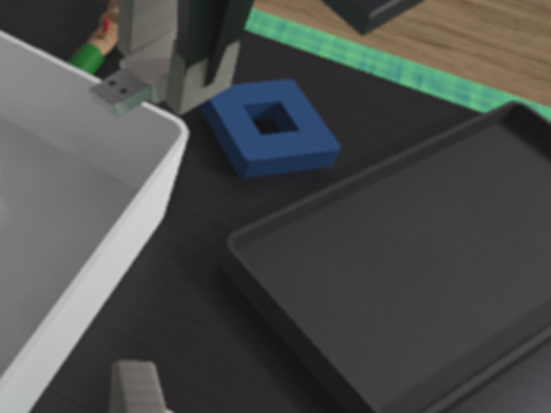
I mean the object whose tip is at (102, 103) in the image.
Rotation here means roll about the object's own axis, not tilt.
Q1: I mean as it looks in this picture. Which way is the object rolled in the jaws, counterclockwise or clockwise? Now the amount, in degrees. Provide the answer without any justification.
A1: counterclockwise, 21°
